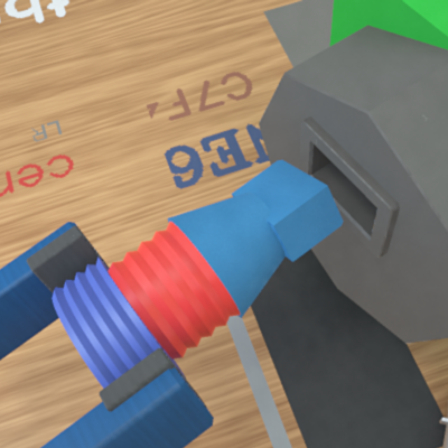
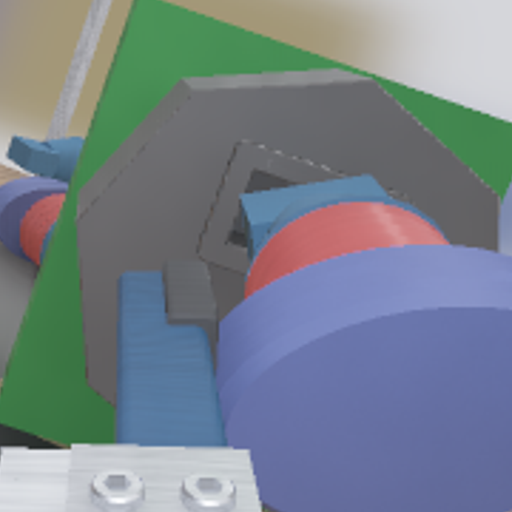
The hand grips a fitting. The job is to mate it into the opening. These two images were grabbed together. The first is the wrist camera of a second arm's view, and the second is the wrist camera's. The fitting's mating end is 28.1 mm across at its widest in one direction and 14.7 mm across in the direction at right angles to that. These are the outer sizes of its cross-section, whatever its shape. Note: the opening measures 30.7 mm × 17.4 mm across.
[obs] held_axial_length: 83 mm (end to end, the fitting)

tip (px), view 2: [307, 214]

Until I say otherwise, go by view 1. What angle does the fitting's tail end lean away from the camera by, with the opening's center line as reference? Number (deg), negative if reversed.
5.6

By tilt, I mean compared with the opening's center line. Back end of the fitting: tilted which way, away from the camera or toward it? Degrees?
Away from the camera, 5.6°
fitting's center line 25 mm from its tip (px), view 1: [247, 236]
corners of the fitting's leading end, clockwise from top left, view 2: [242, 194], [365, 174], [371, 234], [250, 253]
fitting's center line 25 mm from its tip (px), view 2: [331, 258]

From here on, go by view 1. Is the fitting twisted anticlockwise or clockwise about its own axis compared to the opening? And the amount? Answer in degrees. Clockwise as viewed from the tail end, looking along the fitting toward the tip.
anticlockwise, 29.0°

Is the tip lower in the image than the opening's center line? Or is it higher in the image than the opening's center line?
higher

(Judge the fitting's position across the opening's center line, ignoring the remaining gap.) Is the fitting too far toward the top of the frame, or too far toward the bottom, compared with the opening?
Too far toward the top
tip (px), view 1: [311, 189]
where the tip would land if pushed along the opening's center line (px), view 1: [334, 175]

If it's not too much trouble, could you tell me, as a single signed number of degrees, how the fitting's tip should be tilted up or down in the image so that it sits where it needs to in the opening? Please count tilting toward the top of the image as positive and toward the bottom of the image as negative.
-3.8°

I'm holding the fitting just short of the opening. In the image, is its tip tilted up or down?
Up
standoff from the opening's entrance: 9.0 mm
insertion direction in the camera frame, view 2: [0.02, -0.18, 0.98]
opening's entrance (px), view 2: [305, 229]
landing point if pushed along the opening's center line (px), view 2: [298, 205]
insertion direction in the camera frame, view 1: [0.82, -0.53, 0.23]

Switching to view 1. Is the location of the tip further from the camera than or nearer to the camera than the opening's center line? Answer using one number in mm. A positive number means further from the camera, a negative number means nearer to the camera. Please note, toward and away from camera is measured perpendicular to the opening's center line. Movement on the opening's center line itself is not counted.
-2.6

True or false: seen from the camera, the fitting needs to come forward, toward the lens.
False
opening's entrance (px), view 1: [340, 191]
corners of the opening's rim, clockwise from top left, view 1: [311, 143], [375, 208], [368, 238], [309, 176]

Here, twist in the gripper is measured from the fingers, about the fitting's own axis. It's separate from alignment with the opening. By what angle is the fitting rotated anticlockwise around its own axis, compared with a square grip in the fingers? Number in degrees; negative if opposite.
10.7
